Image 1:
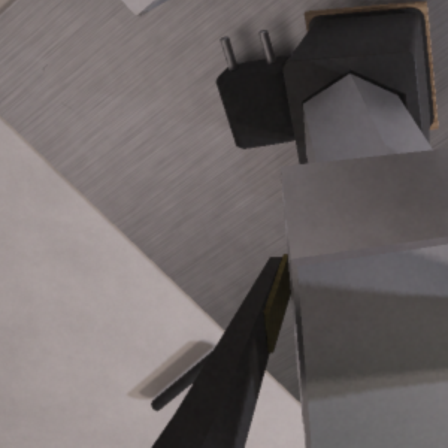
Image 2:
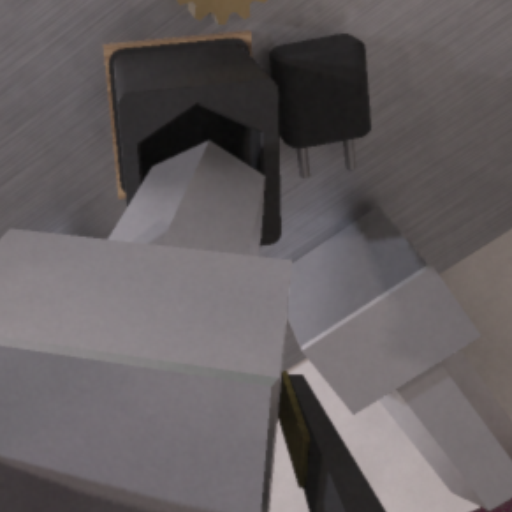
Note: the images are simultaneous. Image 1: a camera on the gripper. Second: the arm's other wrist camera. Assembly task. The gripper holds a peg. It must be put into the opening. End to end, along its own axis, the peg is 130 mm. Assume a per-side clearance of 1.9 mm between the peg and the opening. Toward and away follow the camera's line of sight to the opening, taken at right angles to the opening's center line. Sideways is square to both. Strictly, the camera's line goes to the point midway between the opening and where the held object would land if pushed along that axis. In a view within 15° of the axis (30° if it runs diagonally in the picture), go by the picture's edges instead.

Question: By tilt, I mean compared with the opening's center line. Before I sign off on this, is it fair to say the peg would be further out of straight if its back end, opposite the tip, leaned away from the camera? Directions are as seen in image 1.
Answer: No
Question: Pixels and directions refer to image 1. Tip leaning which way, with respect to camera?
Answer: Away from the camera.
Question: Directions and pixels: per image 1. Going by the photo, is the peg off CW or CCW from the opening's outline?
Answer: It's off 5.3° CW.
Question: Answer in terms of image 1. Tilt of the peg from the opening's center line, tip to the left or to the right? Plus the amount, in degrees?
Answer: 14.7° left
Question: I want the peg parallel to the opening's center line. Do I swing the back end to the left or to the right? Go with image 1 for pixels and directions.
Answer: Left
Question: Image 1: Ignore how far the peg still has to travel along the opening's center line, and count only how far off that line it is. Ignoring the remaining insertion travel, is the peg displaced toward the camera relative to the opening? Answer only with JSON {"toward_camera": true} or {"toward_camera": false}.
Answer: {"toward_camera": true}
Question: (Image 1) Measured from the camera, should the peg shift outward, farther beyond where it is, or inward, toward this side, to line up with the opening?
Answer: Outward
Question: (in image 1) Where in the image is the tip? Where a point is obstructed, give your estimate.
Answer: (351, 124)
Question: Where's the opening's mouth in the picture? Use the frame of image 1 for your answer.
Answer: (357, 125)
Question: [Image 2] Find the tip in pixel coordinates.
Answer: (207, 200)
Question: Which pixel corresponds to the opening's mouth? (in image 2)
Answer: (202, 172)
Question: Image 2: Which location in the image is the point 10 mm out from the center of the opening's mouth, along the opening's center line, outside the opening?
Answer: (206, 182)
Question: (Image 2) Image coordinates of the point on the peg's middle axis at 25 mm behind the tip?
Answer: (194, 233)
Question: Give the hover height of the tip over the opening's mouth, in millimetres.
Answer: 11.1
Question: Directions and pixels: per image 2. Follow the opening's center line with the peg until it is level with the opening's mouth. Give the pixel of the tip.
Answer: (202, 187)
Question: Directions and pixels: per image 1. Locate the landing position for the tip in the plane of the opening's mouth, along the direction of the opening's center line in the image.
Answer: (355, 112)
